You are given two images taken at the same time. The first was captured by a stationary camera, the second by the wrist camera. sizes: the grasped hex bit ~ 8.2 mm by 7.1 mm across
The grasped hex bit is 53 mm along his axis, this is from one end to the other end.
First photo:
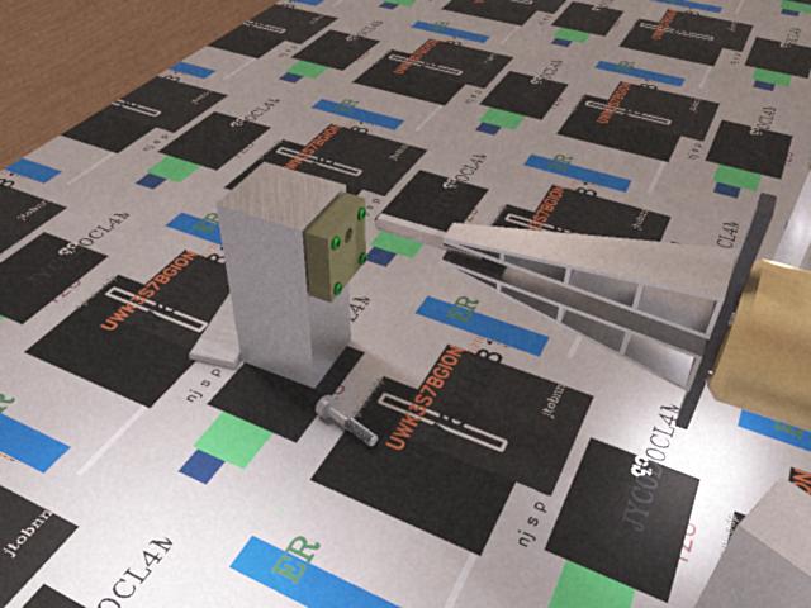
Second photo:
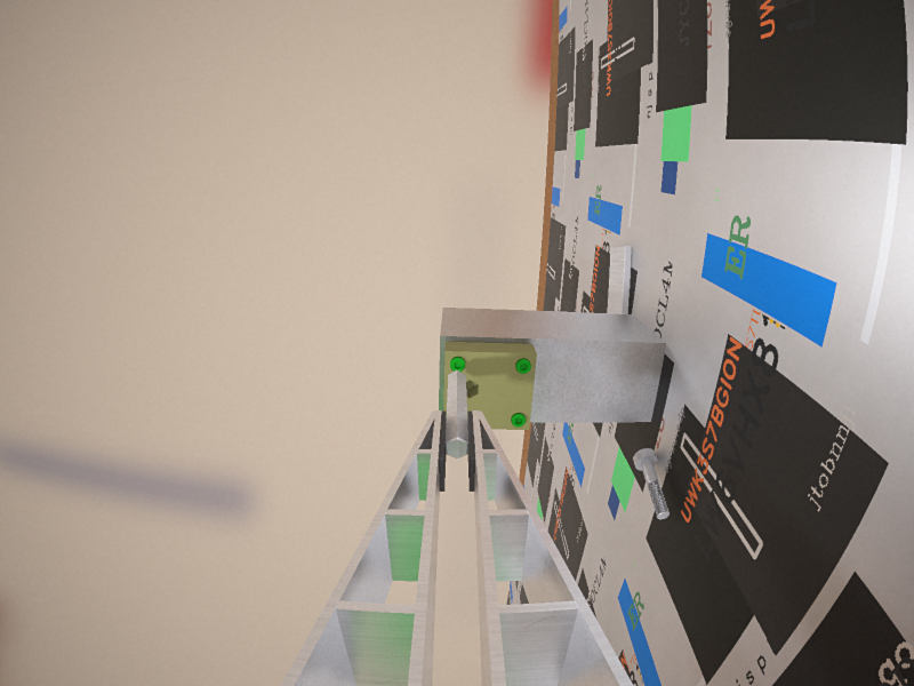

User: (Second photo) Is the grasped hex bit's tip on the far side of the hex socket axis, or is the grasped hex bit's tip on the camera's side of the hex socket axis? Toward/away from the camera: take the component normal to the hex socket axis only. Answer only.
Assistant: camera's side
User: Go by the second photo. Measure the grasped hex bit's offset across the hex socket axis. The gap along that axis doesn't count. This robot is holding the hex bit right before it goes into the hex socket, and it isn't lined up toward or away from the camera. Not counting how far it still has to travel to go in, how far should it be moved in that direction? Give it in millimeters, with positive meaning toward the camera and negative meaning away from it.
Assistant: -10.1 mm
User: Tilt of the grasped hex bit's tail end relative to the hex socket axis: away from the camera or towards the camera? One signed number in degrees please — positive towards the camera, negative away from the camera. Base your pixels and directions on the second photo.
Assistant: 0
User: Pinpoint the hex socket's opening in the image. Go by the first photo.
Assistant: (348, 235)
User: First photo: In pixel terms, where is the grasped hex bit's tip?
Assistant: (378, 221)
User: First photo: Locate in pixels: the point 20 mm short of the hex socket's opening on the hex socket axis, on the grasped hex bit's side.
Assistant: (386, 247)
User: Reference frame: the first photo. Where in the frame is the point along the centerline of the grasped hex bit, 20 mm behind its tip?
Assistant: (416, 232)
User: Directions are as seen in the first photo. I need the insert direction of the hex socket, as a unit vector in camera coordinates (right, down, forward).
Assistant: [-0.90, -0.29, 0.31]
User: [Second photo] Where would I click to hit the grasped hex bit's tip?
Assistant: (456, 379)
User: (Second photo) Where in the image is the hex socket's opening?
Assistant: (469, 389)
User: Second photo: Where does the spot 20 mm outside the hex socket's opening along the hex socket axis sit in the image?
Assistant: (470, 411)
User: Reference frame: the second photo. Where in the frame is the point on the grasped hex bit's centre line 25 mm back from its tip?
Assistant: (456, 407)
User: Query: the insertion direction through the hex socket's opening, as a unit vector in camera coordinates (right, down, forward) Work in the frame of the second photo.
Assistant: [0.00, -0.33, 0.94]
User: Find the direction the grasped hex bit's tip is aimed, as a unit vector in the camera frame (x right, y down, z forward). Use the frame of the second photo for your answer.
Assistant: [0.00, -0.33, 0.94]
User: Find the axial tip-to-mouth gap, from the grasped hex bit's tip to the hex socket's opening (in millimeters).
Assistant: 11.1
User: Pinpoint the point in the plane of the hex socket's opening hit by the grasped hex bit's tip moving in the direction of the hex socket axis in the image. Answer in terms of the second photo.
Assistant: (456, 368)
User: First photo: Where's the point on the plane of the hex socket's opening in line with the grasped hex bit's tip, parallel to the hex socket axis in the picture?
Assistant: (358, 215)
